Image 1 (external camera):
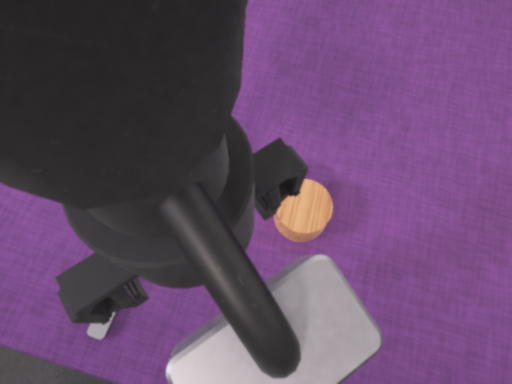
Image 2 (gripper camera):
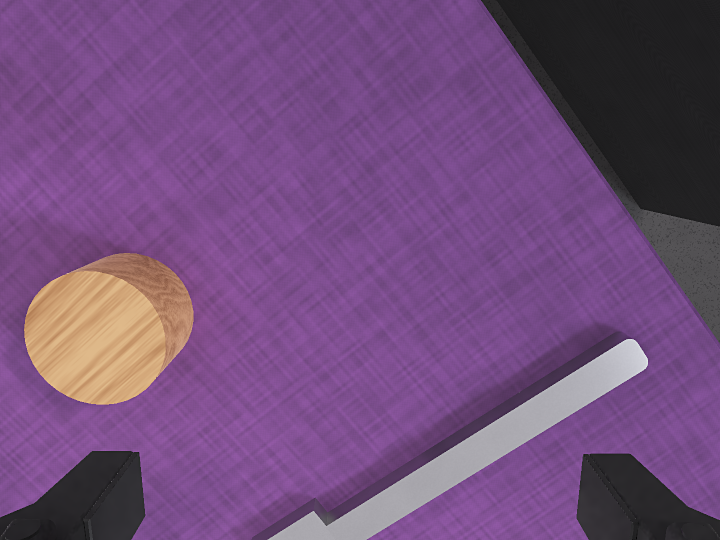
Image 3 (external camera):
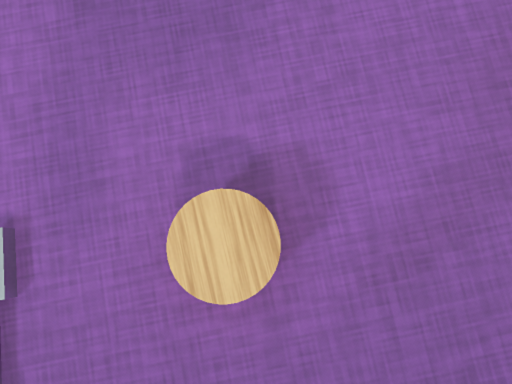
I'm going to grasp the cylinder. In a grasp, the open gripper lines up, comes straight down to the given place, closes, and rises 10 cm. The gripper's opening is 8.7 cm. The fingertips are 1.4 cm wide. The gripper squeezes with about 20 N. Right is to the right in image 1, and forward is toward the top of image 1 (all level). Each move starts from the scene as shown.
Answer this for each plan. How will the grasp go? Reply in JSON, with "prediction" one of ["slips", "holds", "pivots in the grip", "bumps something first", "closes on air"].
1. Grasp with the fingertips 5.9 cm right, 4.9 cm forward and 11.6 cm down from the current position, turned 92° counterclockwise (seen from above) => {"prediction": "slips"}
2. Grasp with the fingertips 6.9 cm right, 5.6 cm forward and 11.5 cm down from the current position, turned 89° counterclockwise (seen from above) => {"prediction": "holds"}
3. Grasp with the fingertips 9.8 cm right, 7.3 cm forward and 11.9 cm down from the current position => {"prediction": "bumps something first"}
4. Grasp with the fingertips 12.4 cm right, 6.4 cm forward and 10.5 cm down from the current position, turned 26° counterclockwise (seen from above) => {"prediction": "closes on air"}
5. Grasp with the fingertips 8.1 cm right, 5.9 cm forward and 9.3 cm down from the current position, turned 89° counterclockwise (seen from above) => {"prediction": "closes on air"}
